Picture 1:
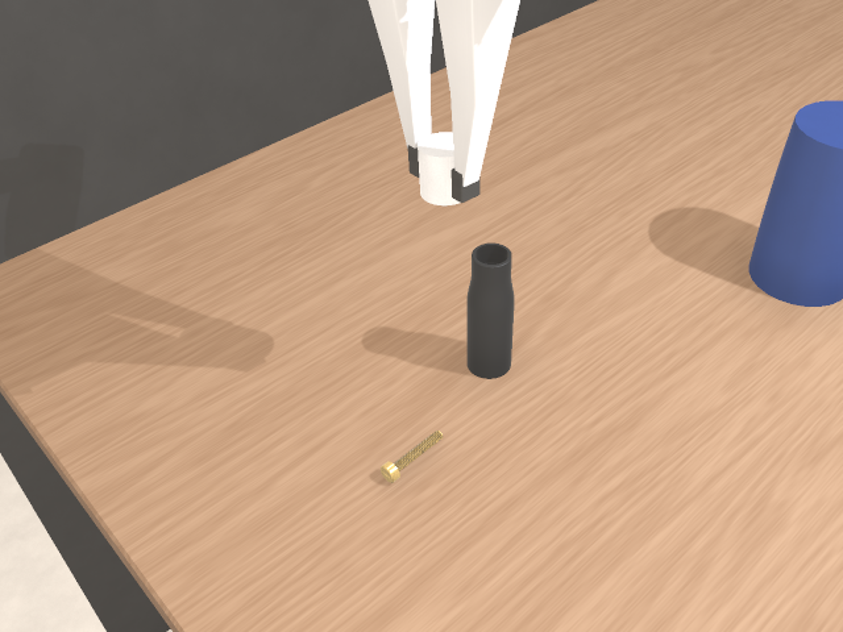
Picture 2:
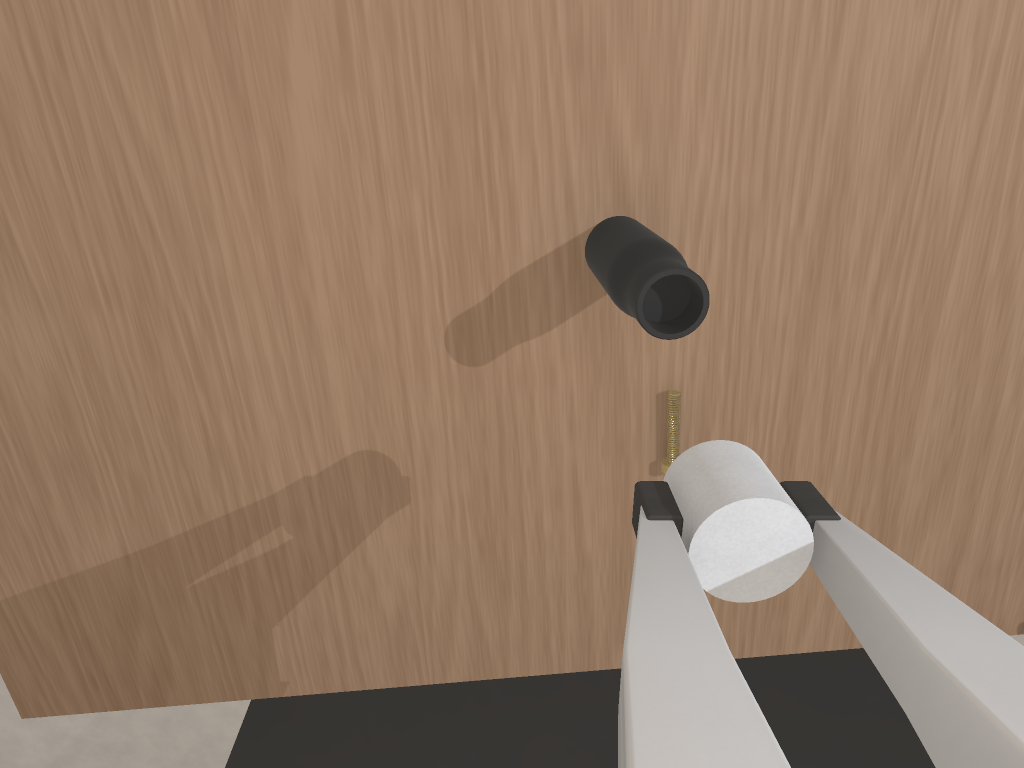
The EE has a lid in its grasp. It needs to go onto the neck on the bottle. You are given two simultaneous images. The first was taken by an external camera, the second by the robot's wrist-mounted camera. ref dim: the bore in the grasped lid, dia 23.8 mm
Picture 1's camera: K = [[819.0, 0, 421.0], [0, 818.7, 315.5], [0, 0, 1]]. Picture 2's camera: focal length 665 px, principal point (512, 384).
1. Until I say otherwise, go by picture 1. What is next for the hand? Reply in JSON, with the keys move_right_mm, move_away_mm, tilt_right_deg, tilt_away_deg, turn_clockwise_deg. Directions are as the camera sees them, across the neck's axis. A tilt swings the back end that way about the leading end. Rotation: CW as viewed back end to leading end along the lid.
{"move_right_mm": 24.9, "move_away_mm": 19.7, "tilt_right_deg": 1, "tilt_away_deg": -3, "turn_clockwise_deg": 0}
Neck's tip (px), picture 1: (491, 254)
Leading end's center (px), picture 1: (446, 192)
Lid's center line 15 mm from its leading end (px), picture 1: (445, 166)
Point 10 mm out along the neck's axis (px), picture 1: (492, 240)
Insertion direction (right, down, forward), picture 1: [0.04, 0.75, 0.66]
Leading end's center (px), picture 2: (714, 486)
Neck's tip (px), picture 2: (673, 304)
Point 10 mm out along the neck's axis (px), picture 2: (682, 313)
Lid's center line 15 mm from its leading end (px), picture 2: (732, 520)
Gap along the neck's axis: 55.1 mm
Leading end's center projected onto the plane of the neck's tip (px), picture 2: (659, 399)
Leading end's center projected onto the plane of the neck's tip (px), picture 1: (447, 276)
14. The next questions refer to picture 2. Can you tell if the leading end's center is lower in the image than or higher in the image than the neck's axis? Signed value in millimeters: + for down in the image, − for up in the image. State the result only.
31.7
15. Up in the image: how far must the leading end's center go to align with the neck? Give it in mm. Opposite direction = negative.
31.7
